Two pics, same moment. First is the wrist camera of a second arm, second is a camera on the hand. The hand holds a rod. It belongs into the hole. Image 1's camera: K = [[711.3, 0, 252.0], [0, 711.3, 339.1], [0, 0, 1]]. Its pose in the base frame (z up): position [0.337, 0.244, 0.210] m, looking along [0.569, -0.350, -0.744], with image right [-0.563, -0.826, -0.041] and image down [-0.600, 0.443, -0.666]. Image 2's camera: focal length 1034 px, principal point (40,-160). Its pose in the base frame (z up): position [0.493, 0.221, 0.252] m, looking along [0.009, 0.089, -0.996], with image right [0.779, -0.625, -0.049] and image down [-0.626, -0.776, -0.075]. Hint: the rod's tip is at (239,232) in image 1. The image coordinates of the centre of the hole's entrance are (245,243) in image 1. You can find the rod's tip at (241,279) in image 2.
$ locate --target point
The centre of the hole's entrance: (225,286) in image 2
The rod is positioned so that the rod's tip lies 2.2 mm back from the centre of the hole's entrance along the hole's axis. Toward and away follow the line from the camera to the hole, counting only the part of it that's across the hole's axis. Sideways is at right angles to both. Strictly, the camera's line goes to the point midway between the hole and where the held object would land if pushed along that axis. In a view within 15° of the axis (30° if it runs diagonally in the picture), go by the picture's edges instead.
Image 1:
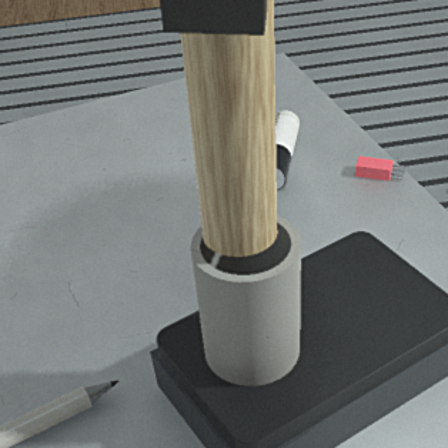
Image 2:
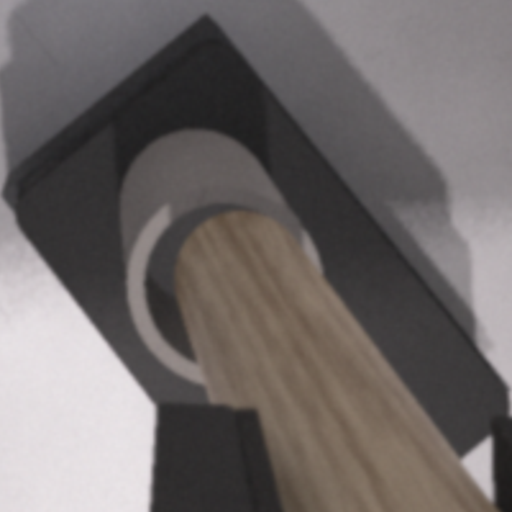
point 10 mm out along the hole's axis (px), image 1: (243,216)
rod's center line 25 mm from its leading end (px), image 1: (235,157)
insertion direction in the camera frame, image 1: [0.04, 0.67, 0.74]
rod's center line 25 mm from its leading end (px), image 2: (274,343)
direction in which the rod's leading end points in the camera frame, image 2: [0.01, 0.07, 1.00]
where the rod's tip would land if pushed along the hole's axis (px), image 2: (239,275)
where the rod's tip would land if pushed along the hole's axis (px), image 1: (240,238)

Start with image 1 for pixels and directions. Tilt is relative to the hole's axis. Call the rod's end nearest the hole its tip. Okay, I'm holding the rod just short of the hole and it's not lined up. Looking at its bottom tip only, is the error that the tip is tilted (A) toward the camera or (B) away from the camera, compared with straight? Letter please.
A

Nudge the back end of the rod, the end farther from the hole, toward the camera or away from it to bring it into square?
Toward the camera

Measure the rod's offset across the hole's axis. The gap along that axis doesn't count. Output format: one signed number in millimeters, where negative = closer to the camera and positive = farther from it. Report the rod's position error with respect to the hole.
2.6

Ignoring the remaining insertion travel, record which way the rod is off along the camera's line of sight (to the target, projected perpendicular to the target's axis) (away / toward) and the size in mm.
Away, 2.6 mm

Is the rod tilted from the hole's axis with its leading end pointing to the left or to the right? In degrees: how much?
0 degrees

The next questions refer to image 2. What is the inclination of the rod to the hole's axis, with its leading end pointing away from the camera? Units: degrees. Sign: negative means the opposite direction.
-1
